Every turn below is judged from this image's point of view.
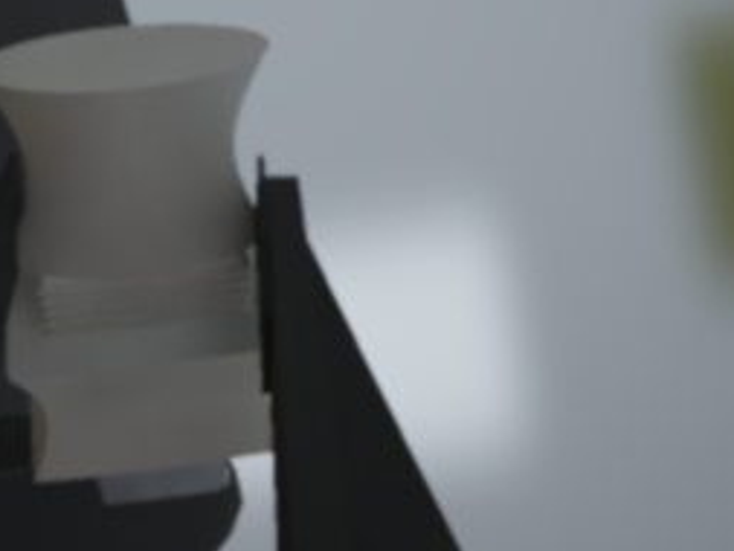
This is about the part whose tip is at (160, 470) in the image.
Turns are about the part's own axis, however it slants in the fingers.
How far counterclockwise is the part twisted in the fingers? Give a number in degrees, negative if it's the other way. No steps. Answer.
10
